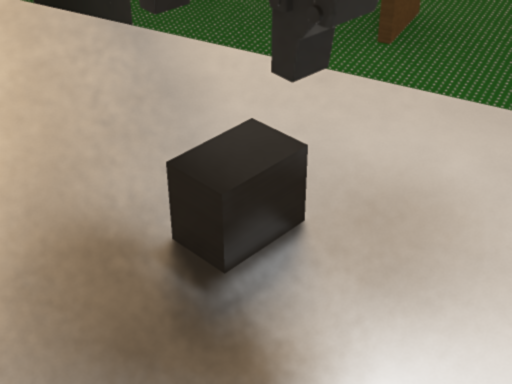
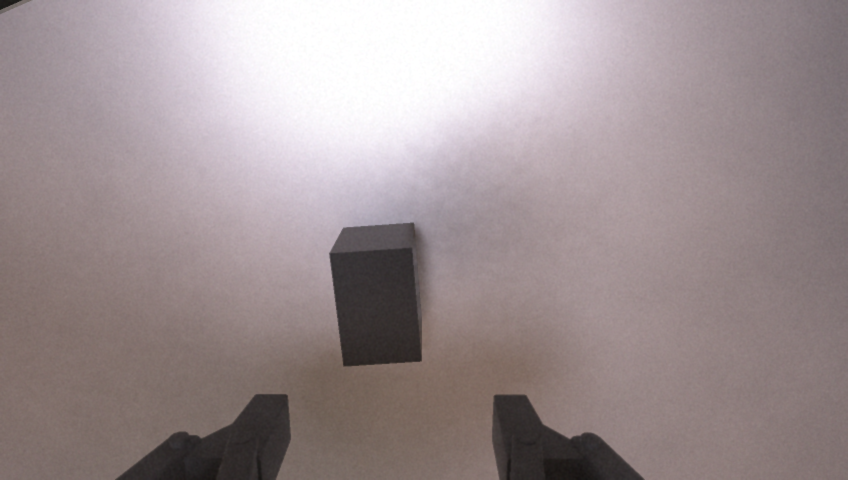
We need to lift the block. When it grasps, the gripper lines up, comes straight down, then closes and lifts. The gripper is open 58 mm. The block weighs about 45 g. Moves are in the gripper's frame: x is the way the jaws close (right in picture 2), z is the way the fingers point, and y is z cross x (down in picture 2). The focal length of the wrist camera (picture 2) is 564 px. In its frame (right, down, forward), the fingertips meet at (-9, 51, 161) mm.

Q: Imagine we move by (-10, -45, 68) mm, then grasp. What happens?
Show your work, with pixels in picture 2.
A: Open fingertips: (296, 210) and (448, 211)
Their height above the table: 22 mm
Way in: clear.
Between the pads: nothing. They close 2 mm to the side of it.
Answer: The fingers miss it, and close on air.

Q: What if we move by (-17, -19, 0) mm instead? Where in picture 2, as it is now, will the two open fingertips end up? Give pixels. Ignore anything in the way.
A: (223, 358) and (433, 358)

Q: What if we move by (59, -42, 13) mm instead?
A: (495, 263) and (698, 264)

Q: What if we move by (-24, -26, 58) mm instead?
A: (257, 267) and (413, 267)

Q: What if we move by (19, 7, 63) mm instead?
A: (375, 340) and (521, 341)
